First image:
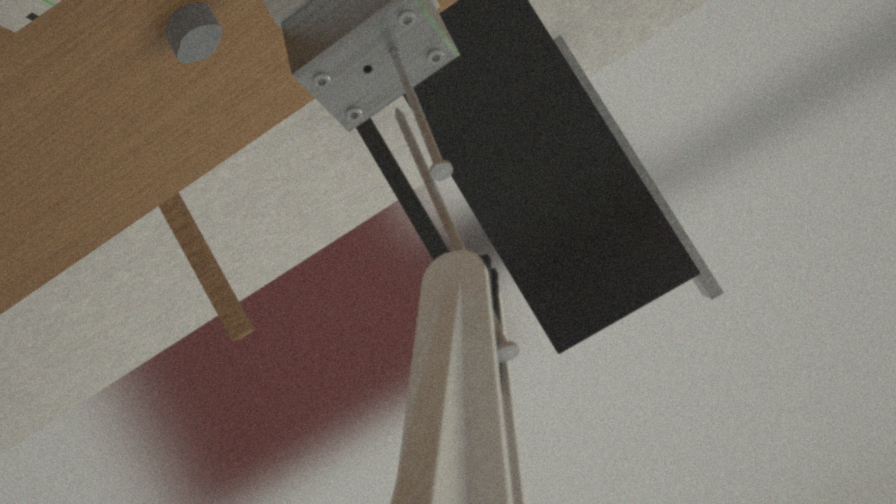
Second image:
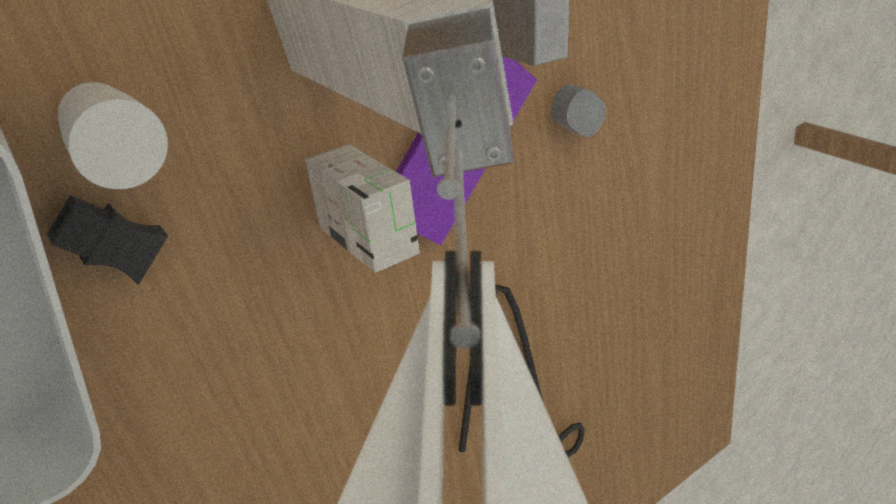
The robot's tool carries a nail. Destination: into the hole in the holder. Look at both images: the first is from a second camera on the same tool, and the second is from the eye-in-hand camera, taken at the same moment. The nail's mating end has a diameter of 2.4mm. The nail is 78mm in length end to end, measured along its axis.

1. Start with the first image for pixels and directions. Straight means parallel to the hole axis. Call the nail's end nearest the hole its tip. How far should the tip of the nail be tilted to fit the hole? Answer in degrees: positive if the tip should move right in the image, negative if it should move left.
+3°
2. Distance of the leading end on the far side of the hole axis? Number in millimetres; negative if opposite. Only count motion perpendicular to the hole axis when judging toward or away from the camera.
0
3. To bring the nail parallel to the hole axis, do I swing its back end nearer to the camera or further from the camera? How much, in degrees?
1° nearer
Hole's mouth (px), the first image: (367, 69)
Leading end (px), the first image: (395, 107)
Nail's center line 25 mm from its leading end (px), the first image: (424, 170)
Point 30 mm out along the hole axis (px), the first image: (390, 135)
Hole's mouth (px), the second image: (457, 123)
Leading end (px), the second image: (456, 145)
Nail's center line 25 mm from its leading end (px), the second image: (458, 191)
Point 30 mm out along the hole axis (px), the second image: (456, 175)
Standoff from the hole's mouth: 21 mm
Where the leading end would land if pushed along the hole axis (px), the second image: (457, 112)
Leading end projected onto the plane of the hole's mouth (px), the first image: (379, 63)
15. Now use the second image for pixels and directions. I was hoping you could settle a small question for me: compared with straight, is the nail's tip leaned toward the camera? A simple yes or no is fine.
No
